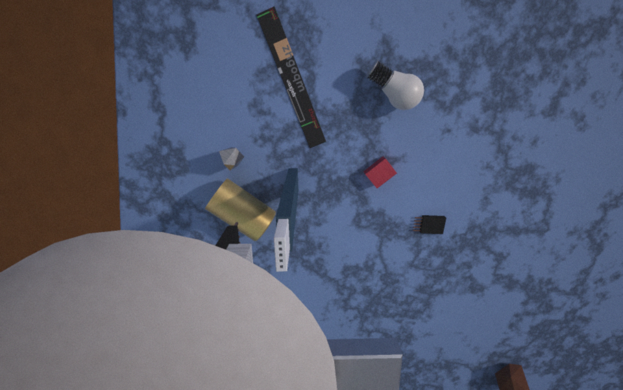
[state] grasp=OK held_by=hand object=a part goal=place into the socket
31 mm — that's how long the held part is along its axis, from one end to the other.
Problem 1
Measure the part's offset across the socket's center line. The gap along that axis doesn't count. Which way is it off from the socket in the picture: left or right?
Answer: Left
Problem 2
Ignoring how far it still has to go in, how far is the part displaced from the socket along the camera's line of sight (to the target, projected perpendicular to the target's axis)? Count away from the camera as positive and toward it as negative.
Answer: -7.6 mm
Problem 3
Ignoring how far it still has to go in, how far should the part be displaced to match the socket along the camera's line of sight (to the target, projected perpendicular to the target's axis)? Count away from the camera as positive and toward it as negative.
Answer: +7.6 mm
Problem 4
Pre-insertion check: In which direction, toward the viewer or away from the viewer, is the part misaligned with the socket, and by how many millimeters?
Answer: Toward the viewer, 7.6 mm
